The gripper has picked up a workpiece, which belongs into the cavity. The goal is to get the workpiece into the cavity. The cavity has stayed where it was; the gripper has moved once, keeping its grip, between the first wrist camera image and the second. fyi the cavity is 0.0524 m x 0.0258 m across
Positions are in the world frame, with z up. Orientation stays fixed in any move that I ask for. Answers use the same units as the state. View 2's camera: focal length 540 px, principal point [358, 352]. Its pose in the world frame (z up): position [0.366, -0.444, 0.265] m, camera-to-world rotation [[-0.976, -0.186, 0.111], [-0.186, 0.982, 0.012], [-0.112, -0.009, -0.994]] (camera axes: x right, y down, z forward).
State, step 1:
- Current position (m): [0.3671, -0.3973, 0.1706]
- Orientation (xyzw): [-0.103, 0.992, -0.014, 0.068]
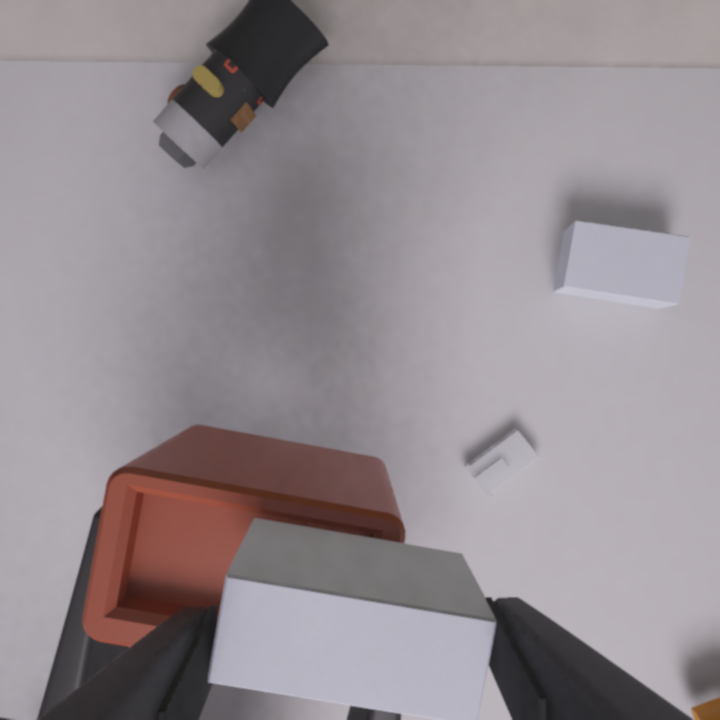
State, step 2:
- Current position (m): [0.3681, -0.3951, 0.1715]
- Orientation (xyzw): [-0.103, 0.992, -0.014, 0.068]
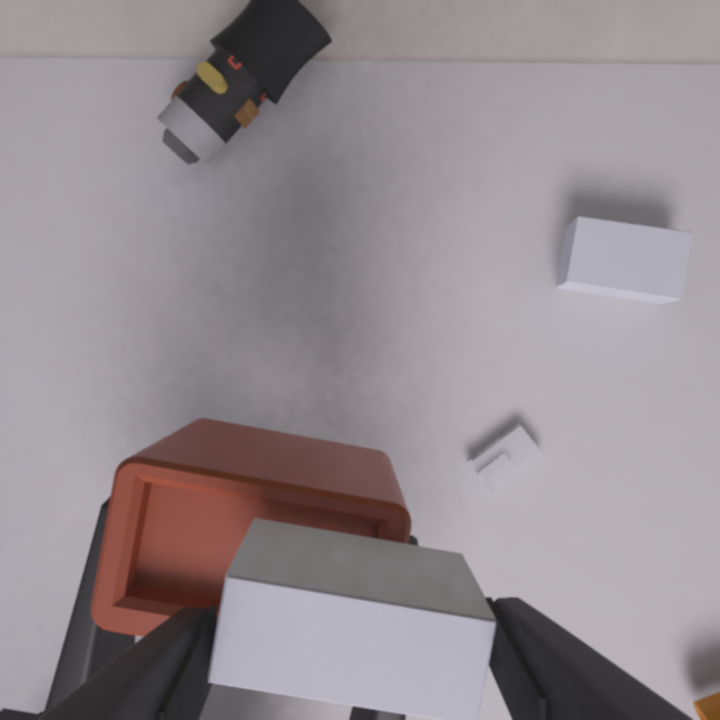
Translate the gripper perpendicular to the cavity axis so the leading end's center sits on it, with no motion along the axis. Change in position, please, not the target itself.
[0.0215, 0.0024, 0.0030]
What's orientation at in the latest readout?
[-0.103, 0.992, -0.014, 0.068]
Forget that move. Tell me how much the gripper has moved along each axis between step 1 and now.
[0.0010, 0.0022, 0.0009]
